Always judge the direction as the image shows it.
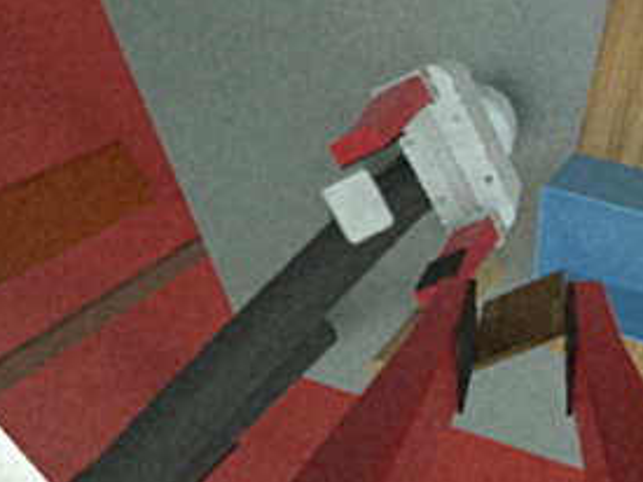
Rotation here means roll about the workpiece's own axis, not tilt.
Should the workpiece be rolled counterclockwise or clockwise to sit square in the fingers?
Clockwise
